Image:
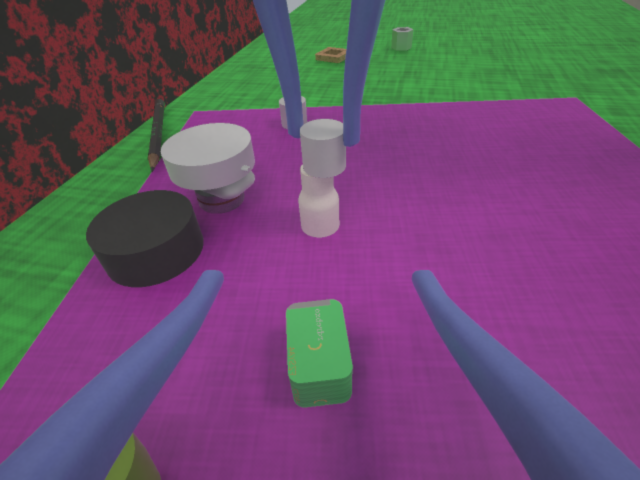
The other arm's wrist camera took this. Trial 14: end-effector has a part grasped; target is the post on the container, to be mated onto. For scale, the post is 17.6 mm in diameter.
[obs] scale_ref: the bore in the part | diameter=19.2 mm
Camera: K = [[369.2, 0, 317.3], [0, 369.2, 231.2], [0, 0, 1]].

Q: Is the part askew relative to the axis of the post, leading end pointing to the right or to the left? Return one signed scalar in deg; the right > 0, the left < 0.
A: 0
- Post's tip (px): (316, 167)
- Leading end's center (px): (324, 166)
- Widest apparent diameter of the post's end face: 33 px
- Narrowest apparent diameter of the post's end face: 17 px
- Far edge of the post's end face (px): (316, 159)
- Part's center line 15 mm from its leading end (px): (323, 141)
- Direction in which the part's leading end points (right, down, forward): [0.05, 0.75, 0.66]
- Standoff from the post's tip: 0.0001 m
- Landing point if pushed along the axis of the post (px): (324, 166)
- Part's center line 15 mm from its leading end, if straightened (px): (323, 141)
